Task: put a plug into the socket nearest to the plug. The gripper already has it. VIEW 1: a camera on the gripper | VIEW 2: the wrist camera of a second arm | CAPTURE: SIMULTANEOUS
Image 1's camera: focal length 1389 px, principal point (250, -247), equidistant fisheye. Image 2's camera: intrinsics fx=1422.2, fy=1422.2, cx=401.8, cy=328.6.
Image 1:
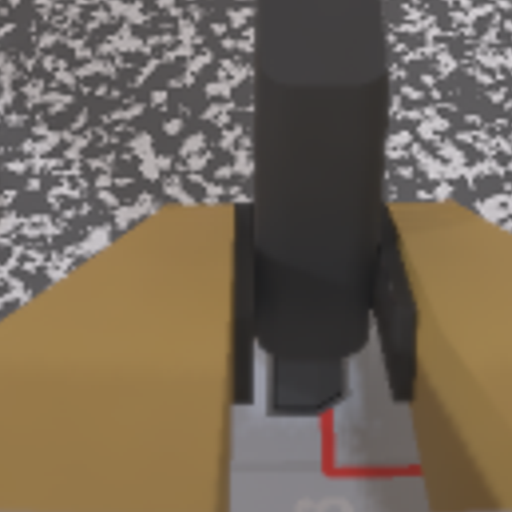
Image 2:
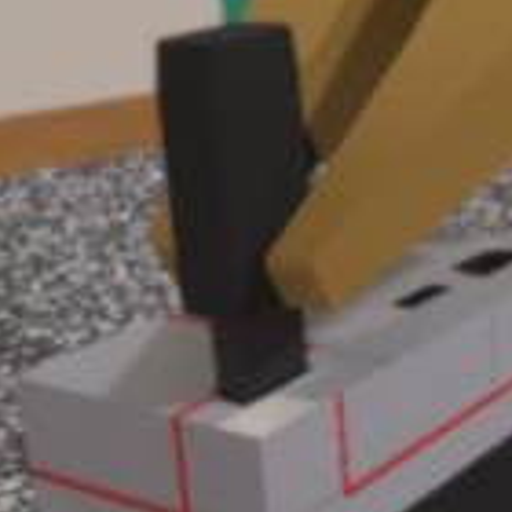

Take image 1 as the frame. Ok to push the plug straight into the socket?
Yes. It's lined up and straight, so slide it straight in.
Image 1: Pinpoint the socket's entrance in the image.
(306, 358)
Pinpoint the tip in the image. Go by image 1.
(306, 358)
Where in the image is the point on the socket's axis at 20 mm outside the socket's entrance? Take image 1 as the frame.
(311, 248)
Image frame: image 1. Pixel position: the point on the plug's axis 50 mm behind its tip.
(320, 36)
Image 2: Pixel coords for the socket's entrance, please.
(258, 381)
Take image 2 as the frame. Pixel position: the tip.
(258, 380)
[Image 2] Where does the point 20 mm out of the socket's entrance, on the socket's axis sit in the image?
(245, 255)
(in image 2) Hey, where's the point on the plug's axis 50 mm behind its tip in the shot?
(225, 49)
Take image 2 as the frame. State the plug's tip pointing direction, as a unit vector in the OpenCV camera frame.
[0.06, 0.94, 0.34]
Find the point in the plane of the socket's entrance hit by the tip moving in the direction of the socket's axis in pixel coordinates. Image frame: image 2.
(258, 381)
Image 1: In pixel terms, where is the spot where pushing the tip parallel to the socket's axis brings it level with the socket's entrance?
(306, 359)
